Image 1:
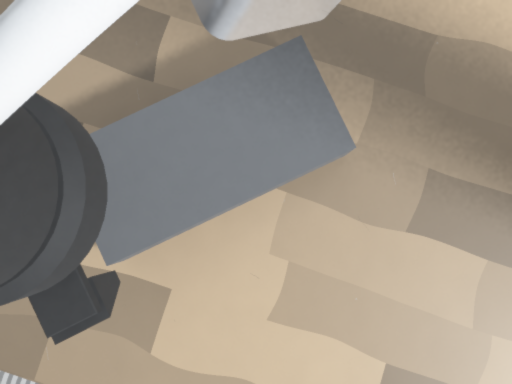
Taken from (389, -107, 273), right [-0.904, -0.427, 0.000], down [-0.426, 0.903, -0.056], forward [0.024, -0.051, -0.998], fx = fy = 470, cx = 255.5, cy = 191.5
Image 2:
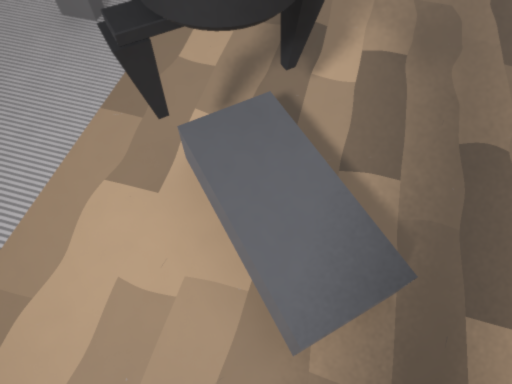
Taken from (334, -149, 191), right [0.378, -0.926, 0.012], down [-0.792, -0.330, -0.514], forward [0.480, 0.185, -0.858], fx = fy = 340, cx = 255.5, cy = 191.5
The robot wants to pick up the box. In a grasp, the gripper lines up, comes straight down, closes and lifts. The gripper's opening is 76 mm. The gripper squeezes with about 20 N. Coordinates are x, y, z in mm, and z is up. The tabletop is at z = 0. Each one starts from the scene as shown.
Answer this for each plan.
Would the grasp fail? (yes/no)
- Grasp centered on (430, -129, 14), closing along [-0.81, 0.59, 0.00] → no
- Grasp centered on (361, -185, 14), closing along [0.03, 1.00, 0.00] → yes
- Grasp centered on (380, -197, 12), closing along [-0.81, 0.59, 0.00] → yes
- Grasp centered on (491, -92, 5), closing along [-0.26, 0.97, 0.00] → yes
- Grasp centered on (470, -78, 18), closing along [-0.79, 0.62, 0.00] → no
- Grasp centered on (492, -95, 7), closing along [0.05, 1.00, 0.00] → yes
